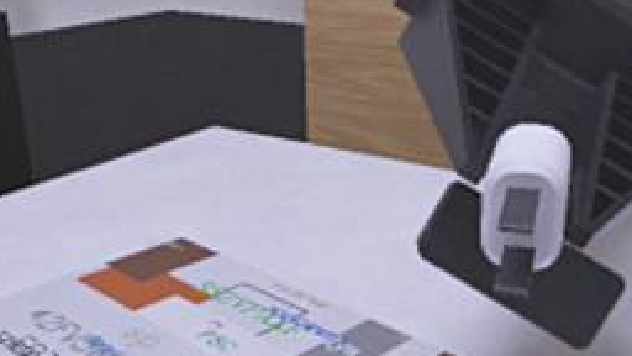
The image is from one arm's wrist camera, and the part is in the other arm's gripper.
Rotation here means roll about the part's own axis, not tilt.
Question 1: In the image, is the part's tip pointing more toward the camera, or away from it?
Toward
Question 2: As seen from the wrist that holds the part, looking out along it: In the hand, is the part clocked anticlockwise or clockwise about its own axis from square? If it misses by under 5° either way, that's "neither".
Clockwise
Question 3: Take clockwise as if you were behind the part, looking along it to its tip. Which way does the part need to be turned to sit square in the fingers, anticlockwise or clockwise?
Anticlockwise
